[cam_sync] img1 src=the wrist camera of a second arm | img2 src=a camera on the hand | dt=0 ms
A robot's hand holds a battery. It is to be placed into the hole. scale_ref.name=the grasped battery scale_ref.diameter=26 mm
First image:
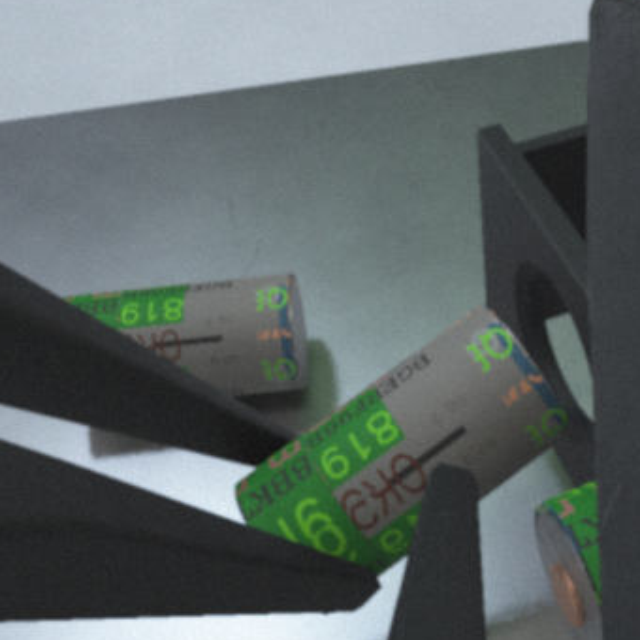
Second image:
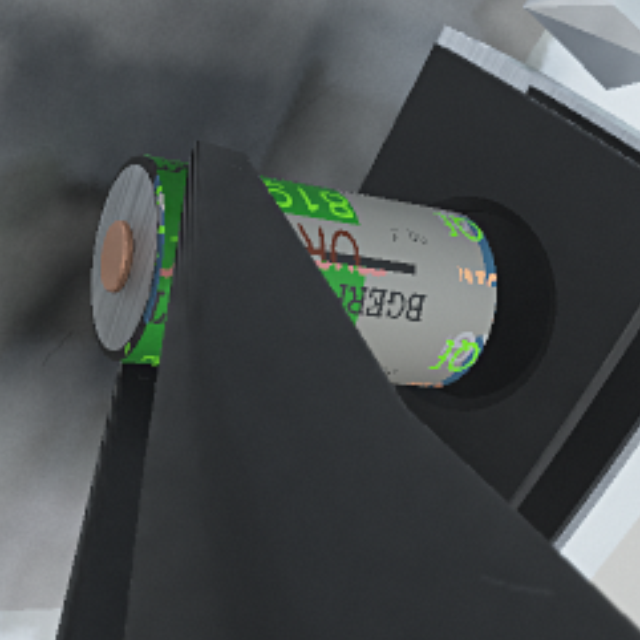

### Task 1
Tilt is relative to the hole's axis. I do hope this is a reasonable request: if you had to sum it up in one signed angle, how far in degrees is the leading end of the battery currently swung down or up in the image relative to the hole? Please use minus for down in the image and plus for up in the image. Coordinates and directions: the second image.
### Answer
-3°

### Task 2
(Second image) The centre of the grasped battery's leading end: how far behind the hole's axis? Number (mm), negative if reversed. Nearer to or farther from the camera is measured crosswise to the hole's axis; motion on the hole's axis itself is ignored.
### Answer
+0.8

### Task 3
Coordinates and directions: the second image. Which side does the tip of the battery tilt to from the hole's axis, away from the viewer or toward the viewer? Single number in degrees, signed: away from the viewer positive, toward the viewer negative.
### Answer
-20

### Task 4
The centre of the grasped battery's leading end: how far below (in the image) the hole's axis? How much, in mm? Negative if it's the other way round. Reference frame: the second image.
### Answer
-0.5

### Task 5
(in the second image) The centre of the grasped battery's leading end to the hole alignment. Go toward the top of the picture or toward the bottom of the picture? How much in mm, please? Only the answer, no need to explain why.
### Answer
down, 0.5 mm
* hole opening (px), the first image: [553, 353]
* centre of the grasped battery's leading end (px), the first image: [529, 365]
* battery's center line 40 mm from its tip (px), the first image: [332, 511]
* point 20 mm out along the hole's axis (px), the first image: [441, 392]
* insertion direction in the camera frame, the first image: [0.92, -0.30, 0.26]
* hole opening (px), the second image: [460, 303]
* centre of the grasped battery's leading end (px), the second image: [440, 299]
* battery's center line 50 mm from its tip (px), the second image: [121, 257]
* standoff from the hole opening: 4.4 mm
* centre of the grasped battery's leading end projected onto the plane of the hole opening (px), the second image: [455, 300]
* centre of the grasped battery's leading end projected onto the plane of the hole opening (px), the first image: [553, 357]
